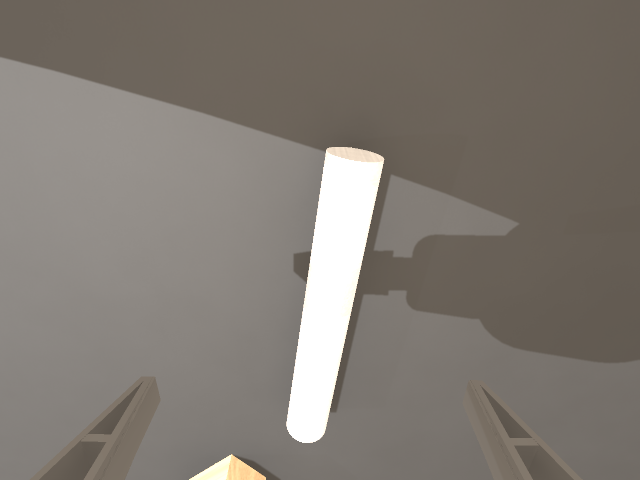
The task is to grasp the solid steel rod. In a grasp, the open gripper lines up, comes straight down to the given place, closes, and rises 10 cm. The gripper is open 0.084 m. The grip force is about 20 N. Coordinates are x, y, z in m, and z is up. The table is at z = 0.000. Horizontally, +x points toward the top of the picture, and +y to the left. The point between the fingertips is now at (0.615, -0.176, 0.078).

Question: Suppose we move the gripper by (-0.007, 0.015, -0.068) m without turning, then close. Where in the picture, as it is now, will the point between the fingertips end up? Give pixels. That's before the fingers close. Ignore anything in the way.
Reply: (281, 279)

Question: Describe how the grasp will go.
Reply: It's held firmly, and lifts cleanly.

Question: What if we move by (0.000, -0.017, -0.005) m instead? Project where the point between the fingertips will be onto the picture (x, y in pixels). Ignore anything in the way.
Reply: (372, 375)

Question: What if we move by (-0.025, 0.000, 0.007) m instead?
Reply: (313, 472)
